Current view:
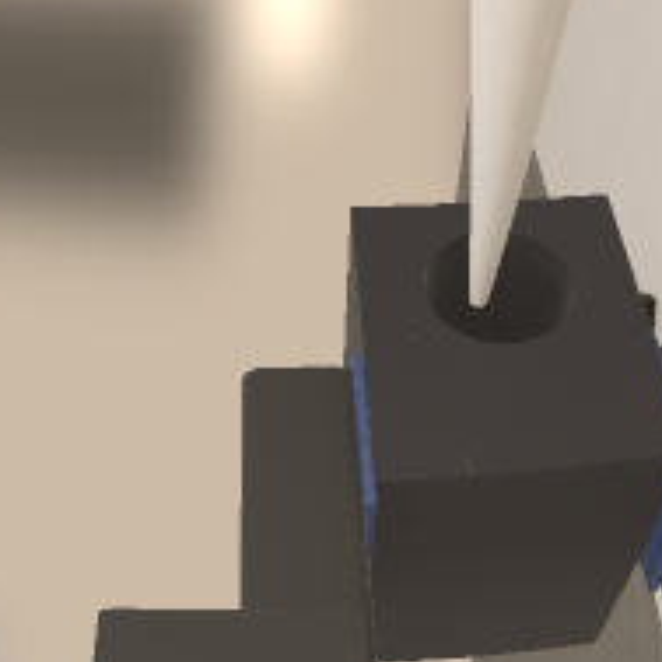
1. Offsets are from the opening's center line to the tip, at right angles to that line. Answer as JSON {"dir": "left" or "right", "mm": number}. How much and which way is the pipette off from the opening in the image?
{"dir": "left", "mm": 1.8}
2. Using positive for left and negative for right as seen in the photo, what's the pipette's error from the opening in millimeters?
+1.8 mm
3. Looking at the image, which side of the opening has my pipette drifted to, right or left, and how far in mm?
Left, 1.8 mm
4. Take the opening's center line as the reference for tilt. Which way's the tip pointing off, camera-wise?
Away from the camera.
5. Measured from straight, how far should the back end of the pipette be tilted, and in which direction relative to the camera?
2°, away from the camera
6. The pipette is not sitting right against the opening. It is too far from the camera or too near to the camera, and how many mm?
Too near to the camera, by 8.4 mm.
